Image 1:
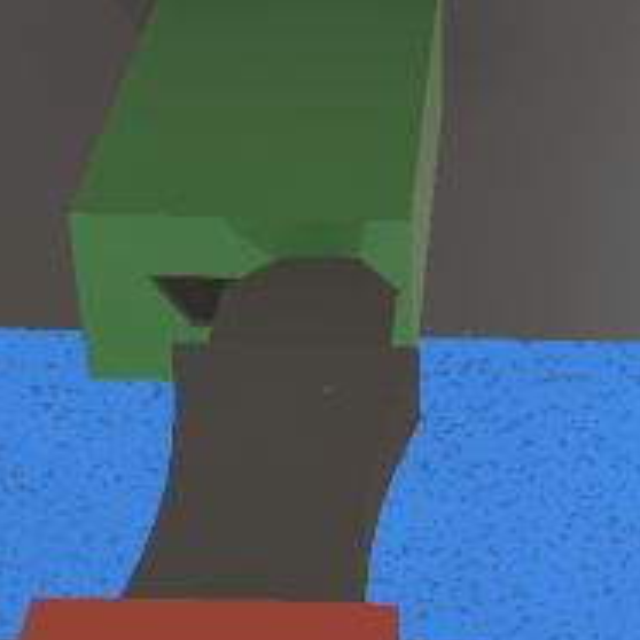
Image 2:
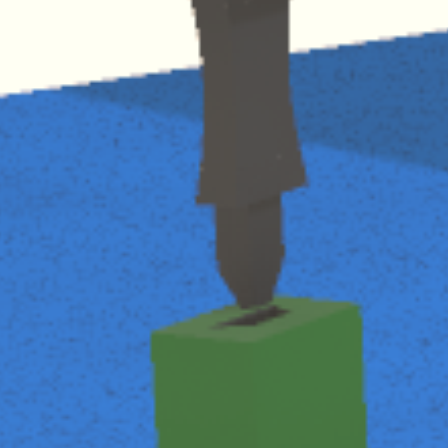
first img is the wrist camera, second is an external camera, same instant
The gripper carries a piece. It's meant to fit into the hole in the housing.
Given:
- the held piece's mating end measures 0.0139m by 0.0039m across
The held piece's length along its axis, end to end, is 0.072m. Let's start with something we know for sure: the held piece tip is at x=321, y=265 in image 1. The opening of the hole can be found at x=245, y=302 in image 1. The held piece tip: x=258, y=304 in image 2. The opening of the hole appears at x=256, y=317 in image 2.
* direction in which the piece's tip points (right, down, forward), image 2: [0.01, 0.95, 0.32]
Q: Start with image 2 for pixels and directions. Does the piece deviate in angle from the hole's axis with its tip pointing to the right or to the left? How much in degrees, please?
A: 0.0°
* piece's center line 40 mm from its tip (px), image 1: x=250, y=607
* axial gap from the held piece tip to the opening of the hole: 0.0002 m
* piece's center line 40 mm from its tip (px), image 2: x=243, y=21
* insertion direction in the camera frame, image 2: [0.01, 0.95, 0.31]
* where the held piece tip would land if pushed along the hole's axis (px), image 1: x=321, y=264
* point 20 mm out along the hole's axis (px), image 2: x=248, y=175
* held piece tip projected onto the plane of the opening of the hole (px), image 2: x=258, y=306
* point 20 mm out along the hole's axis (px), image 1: x=208, y=453
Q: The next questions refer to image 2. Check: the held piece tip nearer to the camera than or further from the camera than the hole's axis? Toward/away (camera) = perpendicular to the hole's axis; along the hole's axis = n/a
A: further
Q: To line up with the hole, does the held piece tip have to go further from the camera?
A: no
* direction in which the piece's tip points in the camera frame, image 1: [0.02, -0.52, 0.86]
